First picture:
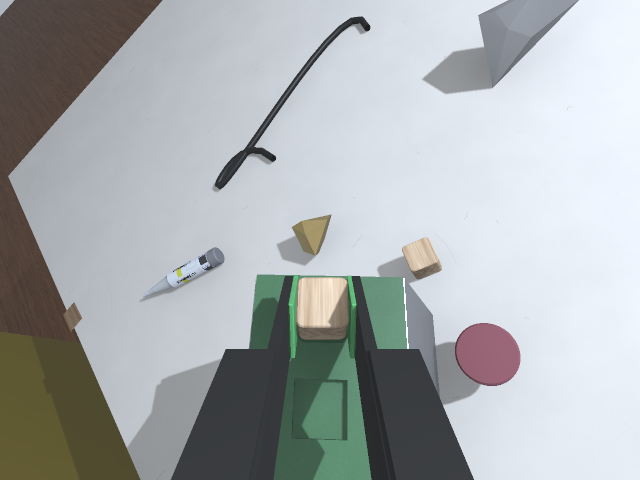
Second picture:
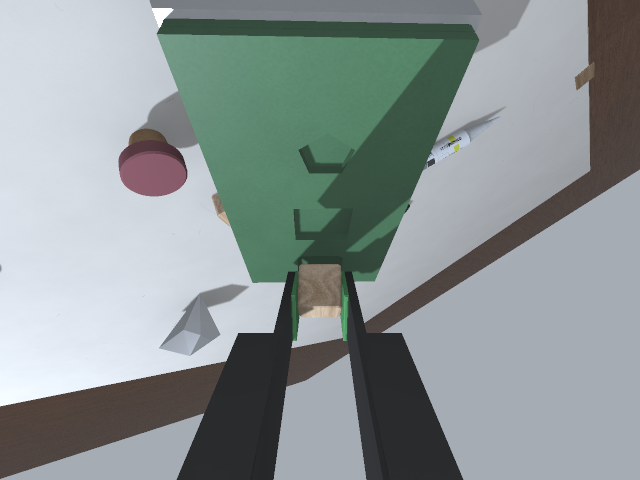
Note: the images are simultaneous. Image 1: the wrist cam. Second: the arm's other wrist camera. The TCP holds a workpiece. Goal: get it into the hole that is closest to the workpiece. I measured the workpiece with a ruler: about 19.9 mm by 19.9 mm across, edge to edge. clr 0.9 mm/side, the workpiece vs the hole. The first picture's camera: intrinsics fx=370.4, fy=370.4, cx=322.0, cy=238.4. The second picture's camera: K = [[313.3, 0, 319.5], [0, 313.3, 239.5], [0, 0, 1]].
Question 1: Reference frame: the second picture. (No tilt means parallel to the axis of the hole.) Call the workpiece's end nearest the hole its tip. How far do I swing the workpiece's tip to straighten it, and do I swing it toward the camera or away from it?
5°, away from the camera
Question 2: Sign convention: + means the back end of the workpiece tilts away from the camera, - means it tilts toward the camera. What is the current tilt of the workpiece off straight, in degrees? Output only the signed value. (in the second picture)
+5
